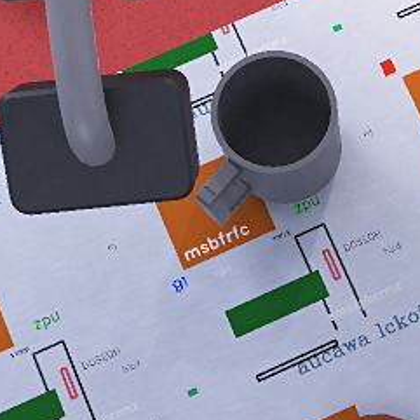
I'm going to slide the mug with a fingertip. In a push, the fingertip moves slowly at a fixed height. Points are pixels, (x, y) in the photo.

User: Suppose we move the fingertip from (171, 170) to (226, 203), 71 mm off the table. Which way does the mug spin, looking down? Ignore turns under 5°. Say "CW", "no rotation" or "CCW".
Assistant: CCW
